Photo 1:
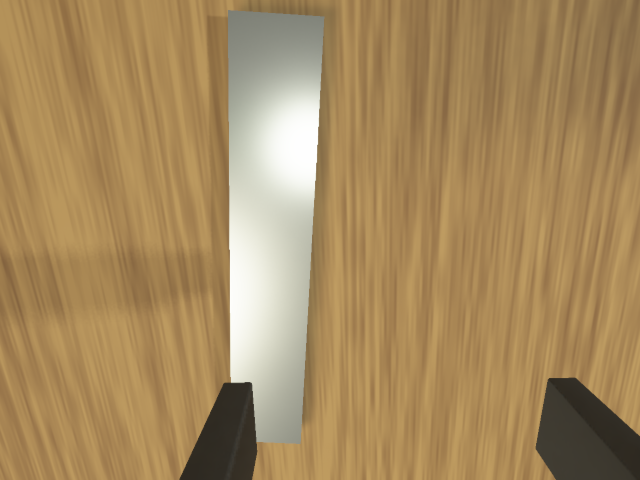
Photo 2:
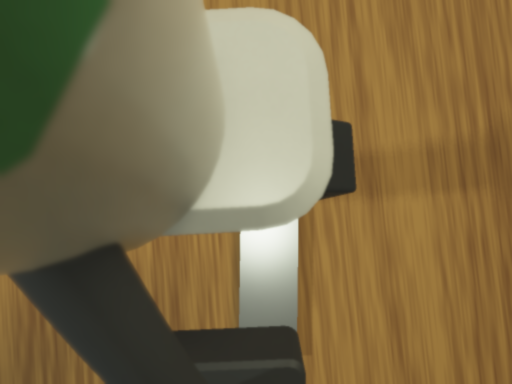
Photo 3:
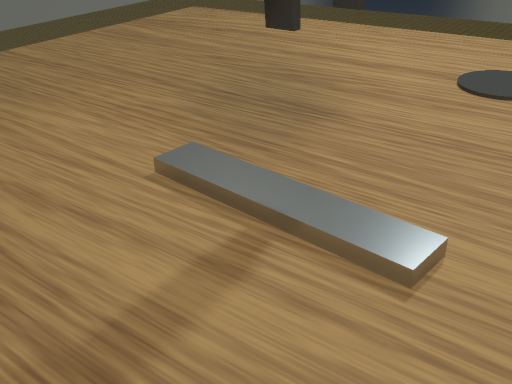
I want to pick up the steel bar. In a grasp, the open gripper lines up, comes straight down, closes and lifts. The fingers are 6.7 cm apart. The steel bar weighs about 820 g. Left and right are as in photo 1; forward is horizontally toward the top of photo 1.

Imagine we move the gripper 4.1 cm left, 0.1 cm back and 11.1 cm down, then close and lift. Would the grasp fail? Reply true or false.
false

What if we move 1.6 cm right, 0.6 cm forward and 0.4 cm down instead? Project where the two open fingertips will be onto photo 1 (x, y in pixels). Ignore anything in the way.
(324, 385) and (605, 381)

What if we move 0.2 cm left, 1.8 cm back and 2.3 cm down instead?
(262, 413) and (484, 410)

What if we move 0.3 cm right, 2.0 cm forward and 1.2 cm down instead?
(270, 316) and (540, 312)

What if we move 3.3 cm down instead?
(271, 342) and (484, 339)
